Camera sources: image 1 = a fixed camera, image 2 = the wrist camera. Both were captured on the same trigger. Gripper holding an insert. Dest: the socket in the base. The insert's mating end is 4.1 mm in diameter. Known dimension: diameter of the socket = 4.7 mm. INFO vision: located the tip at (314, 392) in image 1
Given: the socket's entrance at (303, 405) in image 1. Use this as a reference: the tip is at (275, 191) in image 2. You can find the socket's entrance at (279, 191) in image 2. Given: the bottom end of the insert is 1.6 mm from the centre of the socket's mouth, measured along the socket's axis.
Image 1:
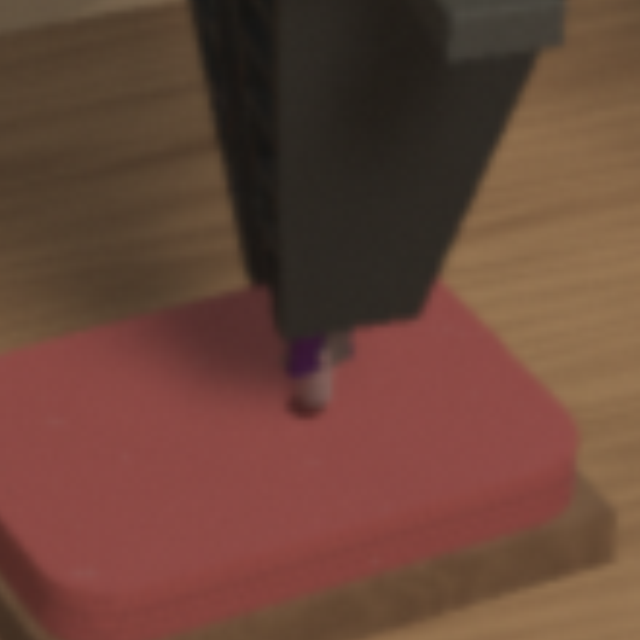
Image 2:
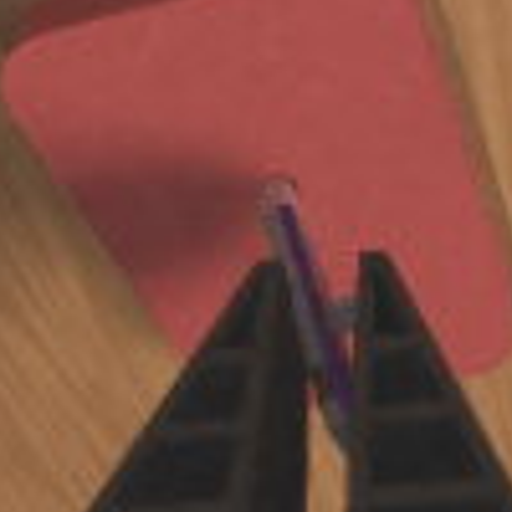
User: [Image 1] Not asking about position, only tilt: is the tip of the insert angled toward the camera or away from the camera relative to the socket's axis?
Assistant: away

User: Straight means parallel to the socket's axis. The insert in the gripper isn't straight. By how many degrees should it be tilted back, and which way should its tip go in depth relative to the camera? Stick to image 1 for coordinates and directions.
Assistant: 16°, tip toward the camera

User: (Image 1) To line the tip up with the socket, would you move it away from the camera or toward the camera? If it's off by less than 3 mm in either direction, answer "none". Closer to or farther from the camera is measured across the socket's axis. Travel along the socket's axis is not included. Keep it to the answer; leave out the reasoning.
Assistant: none

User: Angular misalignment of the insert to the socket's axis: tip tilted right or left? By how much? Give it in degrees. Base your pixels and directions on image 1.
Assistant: left, 1 degree
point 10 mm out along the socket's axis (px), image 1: (307, 337)
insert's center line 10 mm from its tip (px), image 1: (318, 340)
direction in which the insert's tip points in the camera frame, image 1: [-0.01, 0.69, 0.72]
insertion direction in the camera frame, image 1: [-0.02, 0.86, 0.50]
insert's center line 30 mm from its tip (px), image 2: (336, 384)
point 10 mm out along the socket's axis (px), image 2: (274, 247)
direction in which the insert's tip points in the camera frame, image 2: [-0.31, -0.74, 0.60]
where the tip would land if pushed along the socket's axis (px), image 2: (276, 183)
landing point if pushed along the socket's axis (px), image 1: (313, 403)
